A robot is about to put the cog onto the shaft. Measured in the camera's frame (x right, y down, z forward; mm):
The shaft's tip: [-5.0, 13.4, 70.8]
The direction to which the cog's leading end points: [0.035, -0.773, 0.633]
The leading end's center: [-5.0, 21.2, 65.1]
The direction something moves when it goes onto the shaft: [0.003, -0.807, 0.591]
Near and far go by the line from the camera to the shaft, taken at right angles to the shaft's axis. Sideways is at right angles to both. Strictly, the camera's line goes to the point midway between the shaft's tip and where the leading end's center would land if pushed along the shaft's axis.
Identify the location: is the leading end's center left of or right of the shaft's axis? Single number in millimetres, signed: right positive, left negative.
0.0

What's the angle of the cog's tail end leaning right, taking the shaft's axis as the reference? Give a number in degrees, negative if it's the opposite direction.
-2

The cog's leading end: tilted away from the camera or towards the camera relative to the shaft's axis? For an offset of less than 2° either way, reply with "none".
away
